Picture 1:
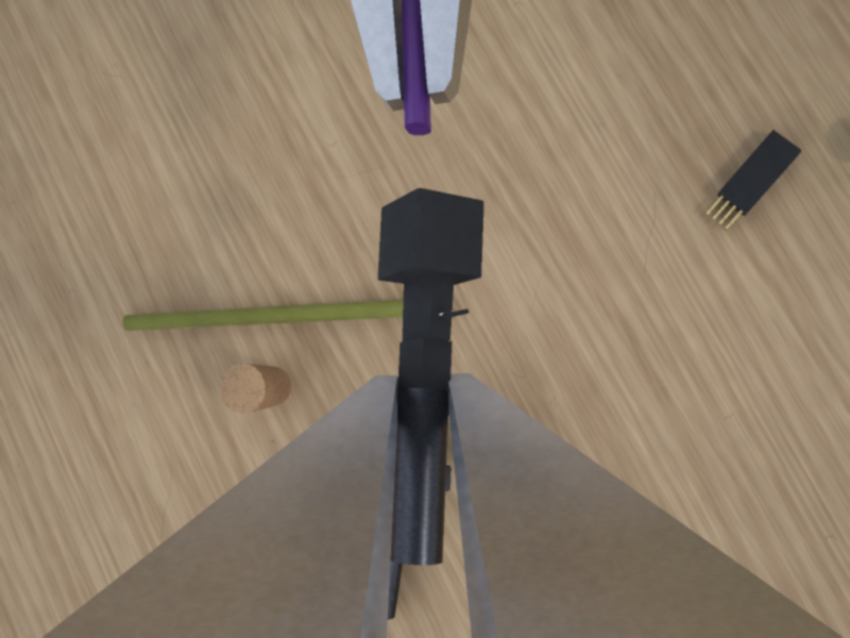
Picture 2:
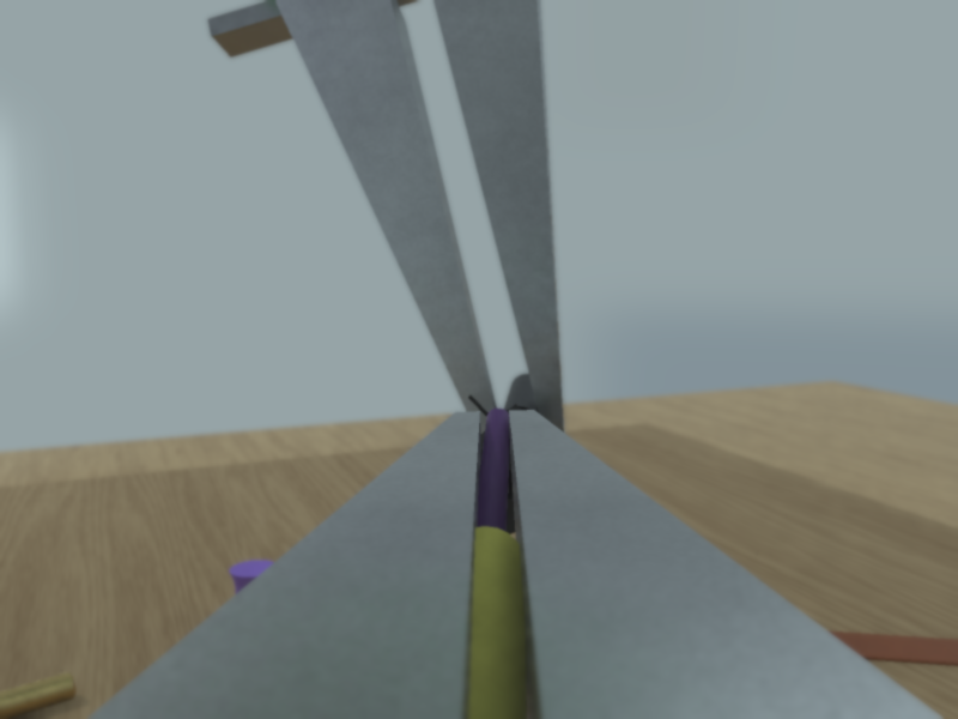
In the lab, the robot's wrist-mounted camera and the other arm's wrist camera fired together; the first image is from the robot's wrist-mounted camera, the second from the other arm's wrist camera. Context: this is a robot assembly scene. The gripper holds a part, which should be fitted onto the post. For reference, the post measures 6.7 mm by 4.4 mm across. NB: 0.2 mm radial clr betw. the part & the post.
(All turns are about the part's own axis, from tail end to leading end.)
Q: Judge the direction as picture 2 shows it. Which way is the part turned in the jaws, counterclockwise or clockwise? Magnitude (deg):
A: Counterclockwise, 27.8°

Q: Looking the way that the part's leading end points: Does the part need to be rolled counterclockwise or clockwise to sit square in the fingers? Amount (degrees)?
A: Counterclockwise, 27.8°
